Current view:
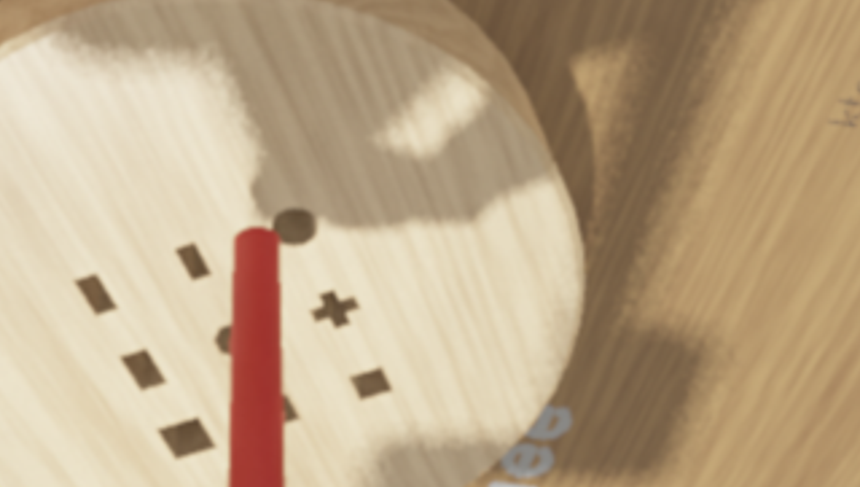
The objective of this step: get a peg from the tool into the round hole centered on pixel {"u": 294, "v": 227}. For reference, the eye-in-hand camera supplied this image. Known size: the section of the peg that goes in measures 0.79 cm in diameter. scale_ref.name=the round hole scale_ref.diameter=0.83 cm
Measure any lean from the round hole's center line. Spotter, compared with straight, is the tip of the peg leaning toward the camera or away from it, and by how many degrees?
Toward the camera, 11.3°
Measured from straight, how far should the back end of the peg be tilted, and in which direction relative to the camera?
11.3°, toward the camera
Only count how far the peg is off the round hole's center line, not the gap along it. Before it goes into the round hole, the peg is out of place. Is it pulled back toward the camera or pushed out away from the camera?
Pulled back
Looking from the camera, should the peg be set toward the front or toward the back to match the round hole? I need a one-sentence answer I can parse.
It should be set toward the back.
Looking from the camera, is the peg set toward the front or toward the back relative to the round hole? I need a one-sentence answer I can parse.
It is set toward the front.
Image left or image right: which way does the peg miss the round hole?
Image left
